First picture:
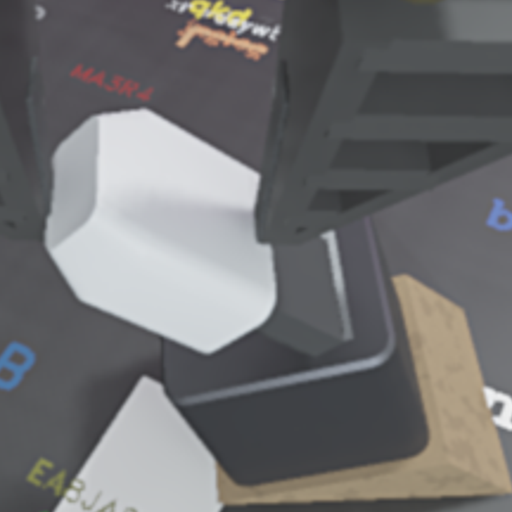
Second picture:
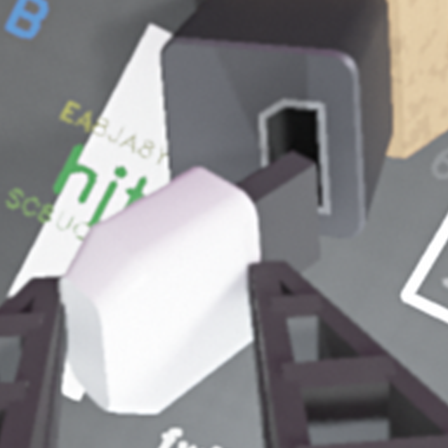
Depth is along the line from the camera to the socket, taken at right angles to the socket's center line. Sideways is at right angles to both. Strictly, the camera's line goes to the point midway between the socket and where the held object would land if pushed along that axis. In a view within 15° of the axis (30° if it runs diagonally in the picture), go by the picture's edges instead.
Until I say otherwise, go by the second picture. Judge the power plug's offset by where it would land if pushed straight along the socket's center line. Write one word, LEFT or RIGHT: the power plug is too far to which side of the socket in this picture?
RIGHT
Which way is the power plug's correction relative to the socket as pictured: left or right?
Left
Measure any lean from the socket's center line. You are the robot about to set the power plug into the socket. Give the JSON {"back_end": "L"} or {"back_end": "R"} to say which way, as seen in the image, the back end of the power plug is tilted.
{"back_end": "L"}
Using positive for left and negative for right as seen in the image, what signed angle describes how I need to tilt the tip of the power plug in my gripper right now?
25°
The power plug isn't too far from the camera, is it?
Yes, it is.
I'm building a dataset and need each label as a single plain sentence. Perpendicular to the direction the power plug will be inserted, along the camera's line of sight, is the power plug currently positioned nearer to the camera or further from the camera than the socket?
It is positioned further from the camera.
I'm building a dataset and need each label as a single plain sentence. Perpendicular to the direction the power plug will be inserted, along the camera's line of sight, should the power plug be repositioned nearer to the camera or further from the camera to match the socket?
It should be repositioned nearer to the camera.
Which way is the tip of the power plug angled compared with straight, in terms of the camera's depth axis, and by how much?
Toward the camera, 14°
